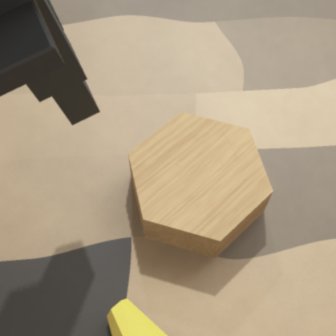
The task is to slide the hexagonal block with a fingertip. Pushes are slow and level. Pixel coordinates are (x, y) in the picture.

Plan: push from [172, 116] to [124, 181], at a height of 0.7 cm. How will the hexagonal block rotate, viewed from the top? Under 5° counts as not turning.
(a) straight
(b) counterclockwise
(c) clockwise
b
